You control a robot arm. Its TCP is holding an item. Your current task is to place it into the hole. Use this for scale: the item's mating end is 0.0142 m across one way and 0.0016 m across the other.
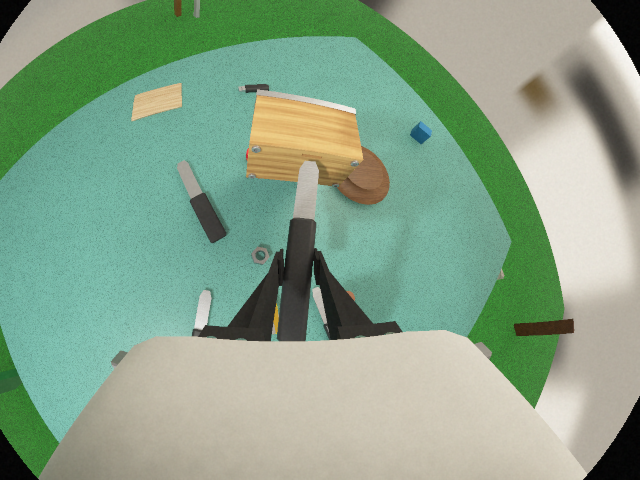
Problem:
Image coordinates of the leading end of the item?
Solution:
(310, 161)
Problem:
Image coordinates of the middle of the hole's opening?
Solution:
(311, 156)
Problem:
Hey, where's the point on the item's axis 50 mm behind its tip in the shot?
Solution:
(303, 224)
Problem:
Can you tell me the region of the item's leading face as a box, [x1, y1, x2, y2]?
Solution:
[305, 160, 315, 162]
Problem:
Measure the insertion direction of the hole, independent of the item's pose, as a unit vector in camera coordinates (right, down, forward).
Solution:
[-0.03, -0.97, 0.26]
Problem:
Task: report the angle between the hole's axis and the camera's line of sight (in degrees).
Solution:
55°
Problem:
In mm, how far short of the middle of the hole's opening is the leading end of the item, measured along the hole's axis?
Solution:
7.0 mm
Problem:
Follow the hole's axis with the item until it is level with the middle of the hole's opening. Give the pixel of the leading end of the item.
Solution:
(309, 153)
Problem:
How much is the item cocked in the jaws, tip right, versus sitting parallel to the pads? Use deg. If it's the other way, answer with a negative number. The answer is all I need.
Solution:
7
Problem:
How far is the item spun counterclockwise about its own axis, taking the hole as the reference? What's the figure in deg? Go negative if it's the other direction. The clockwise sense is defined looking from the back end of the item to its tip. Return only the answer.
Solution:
14
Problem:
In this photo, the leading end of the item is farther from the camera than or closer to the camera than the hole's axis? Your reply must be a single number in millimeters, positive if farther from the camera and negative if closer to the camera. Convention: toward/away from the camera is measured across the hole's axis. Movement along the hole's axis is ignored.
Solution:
-3.3
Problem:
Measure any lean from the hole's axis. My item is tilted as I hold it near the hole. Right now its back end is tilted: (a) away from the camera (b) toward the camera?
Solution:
b
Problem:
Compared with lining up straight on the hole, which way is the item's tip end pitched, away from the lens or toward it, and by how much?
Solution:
Away from the lens, 2°
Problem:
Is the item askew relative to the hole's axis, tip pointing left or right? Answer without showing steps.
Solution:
Right
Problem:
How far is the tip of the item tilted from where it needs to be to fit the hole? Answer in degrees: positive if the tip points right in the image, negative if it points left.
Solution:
+7°
